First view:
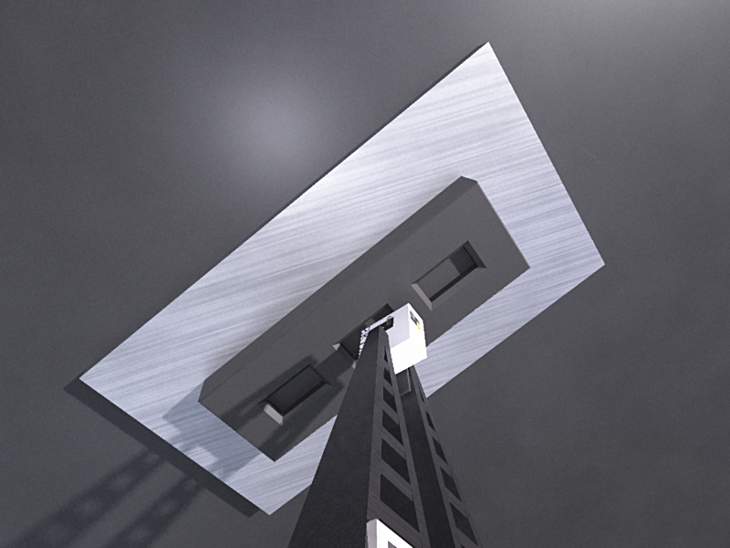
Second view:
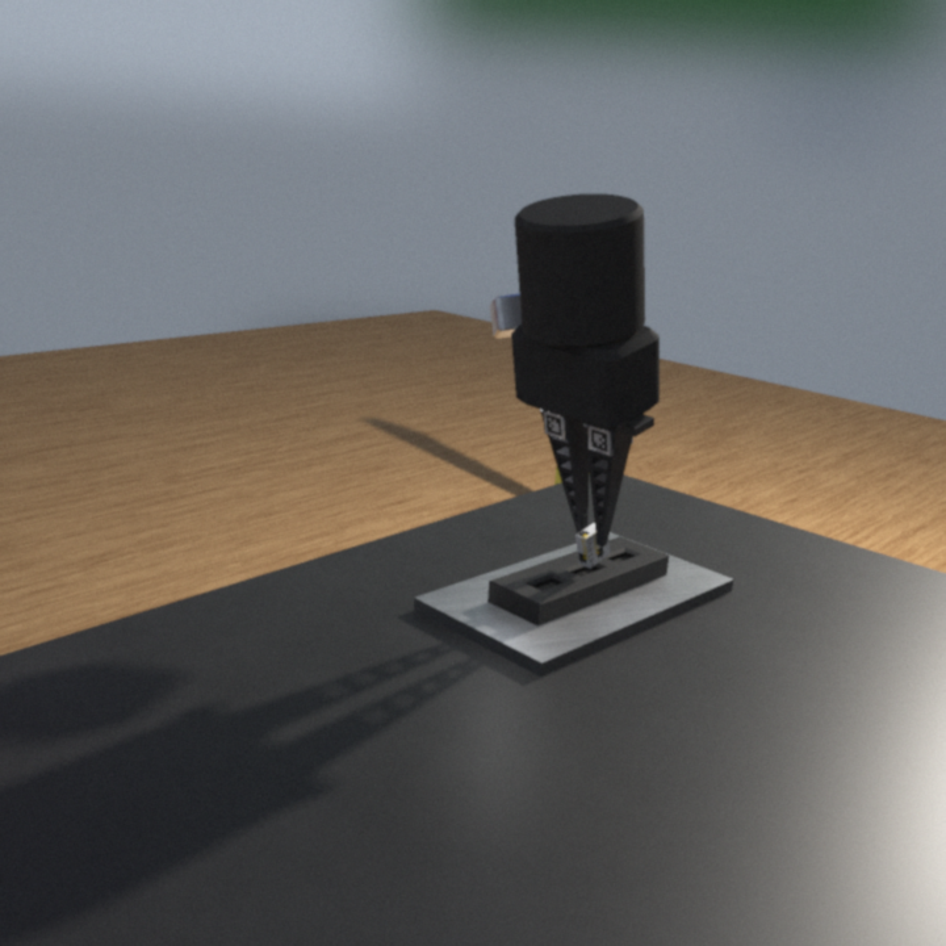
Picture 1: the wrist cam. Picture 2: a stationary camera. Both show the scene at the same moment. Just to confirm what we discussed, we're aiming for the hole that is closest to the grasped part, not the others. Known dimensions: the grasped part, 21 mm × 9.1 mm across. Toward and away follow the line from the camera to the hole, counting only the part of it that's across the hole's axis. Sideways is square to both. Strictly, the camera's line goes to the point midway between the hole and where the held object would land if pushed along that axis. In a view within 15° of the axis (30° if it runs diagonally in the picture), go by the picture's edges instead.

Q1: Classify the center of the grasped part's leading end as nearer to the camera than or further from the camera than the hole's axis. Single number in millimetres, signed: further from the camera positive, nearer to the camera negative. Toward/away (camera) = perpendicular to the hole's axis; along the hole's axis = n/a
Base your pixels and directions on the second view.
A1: 7.8
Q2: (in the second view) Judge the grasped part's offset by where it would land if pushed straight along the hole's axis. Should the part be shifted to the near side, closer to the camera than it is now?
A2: Yes
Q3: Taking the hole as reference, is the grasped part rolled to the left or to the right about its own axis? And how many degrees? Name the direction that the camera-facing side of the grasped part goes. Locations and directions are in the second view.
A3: 0.0 degrees
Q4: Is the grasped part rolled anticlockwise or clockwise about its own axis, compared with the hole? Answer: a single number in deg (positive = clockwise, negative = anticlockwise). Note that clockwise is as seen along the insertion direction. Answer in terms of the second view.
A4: 0.0
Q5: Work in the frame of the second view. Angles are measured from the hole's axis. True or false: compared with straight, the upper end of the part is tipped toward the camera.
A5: True
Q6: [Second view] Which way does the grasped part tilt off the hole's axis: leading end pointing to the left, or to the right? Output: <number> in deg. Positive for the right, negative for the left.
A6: 11.6
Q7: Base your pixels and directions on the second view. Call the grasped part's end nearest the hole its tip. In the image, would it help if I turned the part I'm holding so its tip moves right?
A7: No
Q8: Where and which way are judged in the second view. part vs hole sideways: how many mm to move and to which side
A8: 5.3 mm, left
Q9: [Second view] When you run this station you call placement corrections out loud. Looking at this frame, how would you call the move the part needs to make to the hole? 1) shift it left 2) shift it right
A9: 1
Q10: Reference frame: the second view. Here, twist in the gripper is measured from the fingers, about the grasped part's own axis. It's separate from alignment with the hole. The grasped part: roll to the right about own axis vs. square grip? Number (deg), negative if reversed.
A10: 0.8
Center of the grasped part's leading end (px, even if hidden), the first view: [391, 325]
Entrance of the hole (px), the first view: [371, 337]
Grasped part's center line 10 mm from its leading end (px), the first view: [391, 341]
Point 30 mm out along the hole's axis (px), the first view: [389, 382]
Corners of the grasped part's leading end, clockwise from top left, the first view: [363, 330], [408, 304], [420, 320], [376, 345]
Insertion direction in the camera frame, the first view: [-0.18, -0.34, 0.92]
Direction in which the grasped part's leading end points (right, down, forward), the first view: [0.06, -0.44, 0.89]
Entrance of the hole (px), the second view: [585, 567]
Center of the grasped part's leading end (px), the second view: [595, 559]
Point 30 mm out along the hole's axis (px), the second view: [590, 524]
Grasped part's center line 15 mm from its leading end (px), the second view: [592, 539]
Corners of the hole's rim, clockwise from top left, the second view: [568, 569], [590, 561], [603, 566], [580, 574]
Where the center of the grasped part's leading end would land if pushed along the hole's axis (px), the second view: [594, 564]
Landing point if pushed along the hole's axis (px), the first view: [389, 321]
